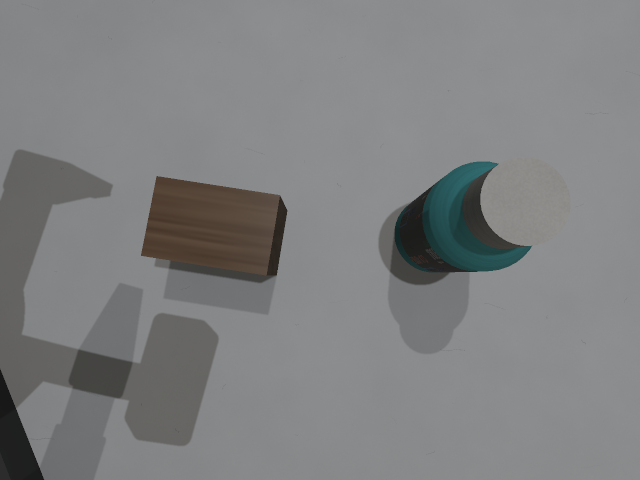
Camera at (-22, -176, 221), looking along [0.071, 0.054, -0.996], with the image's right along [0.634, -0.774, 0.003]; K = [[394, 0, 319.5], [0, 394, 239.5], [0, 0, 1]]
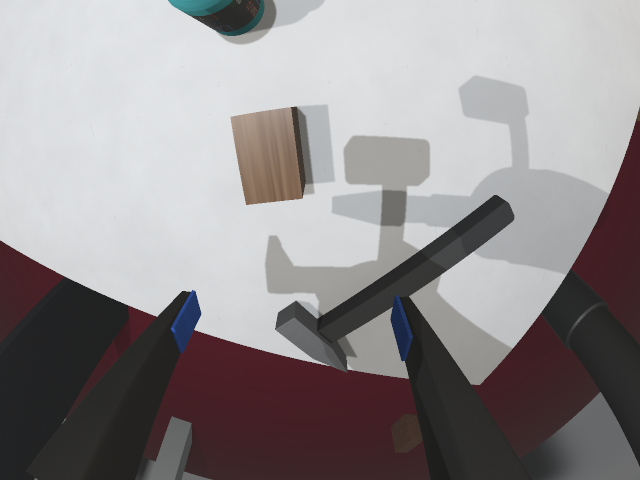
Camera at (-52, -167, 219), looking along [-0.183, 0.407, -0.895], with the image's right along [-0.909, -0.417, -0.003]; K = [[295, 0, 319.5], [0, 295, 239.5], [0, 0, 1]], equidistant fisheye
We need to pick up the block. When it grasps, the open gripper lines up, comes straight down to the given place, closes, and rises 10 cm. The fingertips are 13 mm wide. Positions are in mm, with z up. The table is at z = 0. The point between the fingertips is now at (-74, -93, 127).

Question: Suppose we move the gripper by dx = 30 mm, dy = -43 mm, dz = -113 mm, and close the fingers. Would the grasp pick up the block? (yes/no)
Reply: yes

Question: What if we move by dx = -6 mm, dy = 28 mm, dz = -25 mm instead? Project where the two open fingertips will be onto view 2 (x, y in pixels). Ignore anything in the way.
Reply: (215, 312) and (364, 317)

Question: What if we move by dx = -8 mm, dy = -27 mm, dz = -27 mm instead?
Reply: (247, 229) and (424, 231)
